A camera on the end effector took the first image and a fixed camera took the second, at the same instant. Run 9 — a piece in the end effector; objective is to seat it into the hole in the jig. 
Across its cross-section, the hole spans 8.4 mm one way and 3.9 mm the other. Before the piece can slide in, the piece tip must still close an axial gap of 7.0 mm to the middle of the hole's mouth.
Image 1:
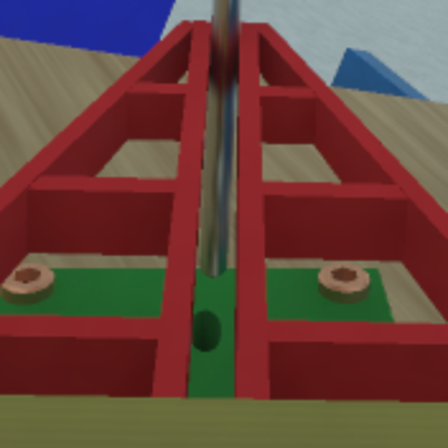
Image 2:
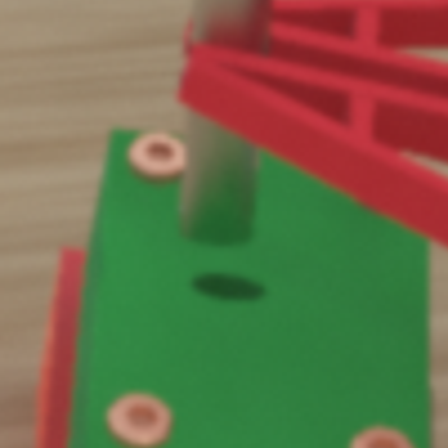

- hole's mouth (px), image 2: (227, 287)
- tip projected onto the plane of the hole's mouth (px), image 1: (211, 317)
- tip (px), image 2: (215, 235)
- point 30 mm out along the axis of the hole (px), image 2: (278, 90)
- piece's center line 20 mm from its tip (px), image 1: (221, 101)

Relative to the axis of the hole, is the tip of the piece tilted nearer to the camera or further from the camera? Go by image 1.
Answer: nearer

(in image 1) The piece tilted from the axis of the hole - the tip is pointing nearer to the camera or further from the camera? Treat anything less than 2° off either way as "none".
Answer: nearer
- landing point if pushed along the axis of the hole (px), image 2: (204, 279)

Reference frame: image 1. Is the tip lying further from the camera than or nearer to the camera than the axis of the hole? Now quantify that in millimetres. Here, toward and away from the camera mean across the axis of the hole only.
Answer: 2.6 mm further

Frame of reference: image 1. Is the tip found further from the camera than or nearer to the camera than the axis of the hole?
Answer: further
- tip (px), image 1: (213, 264)
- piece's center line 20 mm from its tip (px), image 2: (225, 98)
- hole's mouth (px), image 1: (205, 330)

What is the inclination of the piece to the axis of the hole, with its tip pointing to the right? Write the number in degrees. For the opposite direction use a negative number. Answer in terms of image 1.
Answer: -1

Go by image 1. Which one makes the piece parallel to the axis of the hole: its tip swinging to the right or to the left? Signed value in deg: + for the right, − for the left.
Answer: 1

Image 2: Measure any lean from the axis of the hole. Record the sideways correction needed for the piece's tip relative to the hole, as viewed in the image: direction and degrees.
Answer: Left, 7°

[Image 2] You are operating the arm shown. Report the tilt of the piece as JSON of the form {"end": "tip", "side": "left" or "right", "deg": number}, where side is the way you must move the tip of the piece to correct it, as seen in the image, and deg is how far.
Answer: {"end": "tip", "side": "left", "deg": 7}

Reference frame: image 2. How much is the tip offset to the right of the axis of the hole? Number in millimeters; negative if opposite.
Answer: -2.7

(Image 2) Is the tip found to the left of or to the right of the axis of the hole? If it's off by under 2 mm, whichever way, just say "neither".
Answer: left
